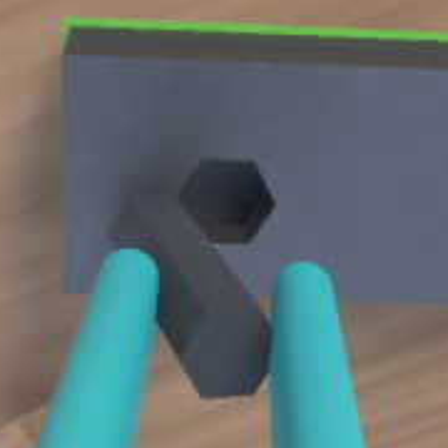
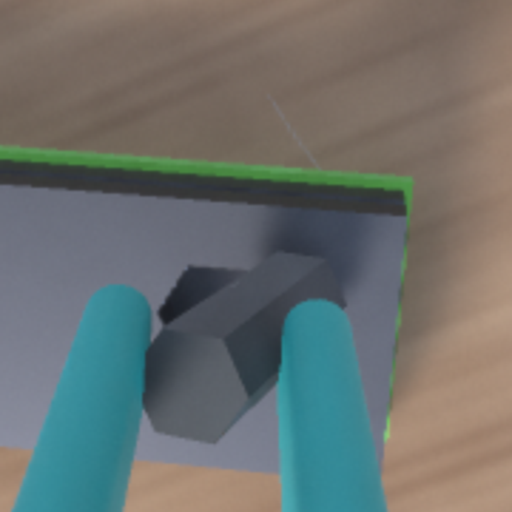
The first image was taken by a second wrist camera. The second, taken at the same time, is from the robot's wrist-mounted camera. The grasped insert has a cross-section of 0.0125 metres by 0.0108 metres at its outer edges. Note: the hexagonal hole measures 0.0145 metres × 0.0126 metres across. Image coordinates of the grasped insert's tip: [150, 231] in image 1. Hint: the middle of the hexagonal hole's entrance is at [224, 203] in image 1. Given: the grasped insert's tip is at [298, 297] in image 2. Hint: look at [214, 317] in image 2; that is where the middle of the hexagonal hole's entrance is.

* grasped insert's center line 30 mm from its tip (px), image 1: [210, 323]
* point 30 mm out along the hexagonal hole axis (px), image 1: [241, 292]
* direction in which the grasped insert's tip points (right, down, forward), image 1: [-0.27, -0.39, 0.88]
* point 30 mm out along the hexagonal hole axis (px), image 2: [181, 392]
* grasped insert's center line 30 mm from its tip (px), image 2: [216, 363]
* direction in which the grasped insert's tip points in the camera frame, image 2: [0.35, -0.24, 0.91]
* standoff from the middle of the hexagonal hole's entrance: 1.6 mm
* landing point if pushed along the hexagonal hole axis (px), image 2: [298, 294]
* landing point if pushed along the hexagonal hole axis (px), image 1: [150, 227]
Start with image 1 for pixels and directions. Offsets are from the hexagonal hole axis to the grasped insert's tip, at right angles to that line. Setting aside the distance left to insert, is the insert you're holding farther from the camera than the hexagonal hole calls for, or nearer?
Farther
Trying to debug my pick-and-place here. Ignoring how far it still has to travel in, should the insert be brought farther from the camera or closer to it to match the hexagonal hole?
Closer
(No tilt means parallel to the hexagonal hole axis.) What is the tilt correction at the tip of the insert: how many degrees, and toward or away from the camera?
1.7° away from the camera
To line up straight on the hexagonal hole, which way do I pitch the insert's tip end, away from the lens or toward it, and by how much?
Away from the lens, 1.7°
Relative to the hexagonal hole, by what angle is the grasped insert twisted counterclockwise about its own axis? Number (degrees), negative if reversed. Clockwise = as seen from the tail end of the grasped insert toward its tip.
-0.9
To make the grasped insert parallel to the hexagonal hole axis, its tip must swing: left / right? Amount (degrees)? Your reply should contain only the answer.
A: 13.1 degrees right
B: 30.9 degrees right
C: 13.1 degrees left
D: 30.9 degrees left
A
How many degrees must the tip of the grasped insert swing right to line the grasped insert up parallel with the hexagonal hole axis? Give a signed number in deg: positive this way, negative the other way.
13.1
